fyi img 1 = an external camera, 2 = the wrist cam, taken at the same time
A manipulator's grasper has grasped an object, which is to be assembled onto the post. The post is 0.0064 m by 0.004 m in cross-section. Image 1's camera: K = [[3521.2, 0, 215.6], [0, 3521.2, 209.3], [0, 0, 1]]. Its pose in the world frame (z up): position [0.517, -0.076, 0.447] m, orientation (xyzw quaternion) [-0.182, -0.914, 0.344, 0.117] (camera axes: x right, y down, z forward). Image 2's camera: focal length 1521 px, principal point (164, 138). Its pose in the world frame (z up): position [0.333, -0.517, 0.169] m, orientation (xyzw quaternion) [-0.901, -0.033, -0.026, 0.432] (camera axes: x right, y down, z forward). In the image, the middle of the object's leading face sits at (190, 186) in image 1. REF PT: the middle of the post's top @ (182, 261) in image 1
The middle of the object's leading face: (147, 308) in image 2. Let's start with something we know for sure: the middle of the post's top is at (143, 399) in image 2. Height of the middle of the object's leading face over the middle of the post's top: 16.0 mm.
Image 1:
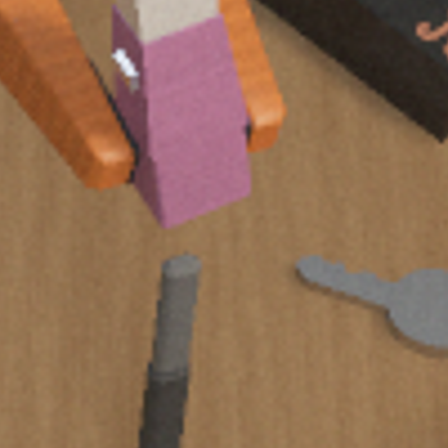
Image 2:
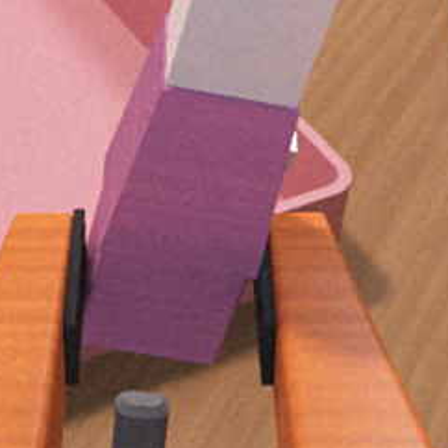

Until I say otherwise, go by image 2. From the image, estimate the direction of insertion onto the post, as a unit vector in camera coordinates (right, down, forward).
[-0.08, 0.78, 0.62]
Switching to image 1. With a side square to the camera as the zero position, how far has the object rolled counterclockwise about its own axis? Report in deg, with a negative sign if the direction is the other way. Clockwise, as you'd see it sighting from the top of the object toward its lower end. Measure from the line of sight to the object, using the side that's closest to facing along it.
20.3
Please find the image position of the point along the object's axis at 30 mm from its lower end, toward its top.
(172, 45)
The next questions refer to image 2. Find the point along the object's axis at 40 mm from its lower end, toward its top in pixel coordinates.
(238, 39)
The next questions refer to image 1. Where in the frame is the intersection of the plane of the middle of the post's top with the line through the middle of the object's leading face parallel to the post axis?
(182, 255)
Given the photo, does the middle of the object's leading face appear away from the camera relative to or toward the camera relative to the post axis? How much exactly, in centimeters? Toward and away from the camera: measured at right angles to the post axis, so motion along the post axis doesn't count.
Away, 0.12 cm
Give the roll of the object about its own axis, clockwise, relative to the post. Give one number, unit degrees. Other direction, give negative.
-1.5
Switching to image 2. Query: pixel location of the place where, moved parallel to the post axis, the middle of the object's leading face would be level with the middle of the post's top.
(138, 405)
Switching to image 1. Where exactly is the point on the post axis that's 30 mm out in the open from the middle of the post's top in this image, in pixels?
(198, 129)
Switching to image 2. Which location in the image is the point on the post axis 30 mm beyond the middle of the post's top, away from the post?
(162, 207)
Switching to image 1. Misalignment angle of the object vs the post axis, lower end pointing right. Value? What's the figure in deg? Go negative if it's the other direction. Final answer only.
10.1
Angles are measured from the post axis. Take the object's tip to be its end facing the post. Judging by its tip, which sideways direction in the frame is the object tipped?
Right
